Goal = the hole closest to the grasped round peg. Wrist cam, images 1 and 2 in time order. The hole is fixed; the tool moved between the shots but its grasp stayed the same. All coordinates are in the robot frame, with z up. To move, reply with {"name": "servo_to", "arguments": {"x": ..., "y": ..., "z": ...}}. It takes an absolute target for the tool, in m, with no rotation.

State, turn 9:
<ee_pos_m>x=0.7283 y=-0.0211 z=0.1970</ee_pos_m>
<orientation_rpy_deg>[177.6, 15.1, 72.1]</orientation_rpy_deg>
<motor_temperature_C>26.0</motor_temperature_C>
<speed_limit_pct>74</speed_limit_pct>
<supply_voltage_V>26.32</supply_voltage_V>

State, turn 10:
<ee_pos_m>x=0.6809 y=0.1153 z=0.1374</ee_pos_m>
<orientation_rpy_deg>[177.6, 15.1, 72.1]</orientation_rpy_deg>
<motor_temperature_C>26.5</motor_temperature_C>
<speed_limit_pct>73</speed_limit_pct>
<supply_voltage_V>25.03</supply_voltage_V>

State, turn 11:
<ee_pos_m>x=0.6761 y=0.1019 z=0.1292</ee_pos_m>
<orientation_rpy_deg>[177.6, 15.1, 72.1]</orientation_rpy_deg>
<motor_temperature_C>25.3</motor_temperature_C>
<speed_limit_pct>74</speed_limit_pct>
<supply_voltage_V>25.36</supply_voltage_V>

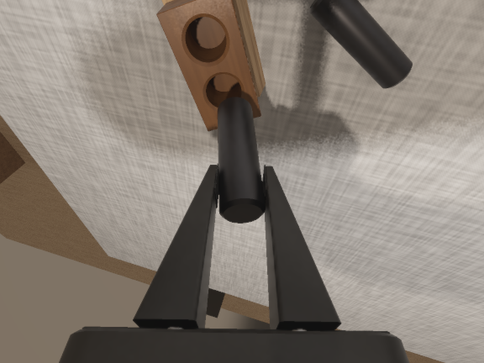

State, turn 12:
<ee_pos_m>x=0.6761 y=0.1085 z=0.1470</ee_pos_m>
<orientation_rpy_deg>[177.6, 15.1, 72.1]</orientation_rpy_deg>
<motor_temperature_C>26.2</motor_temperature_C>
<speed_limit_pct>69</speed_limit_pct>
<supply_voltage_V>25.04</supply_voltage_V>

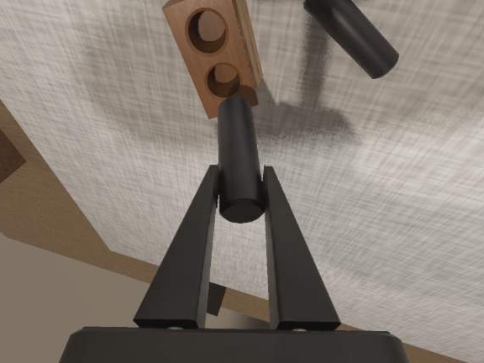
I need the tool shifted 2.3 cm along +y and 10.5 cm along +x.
{"name": "servo_to", "arguments": {"x": 0.7811, "y": 0.1315, "z": 0.1470}}
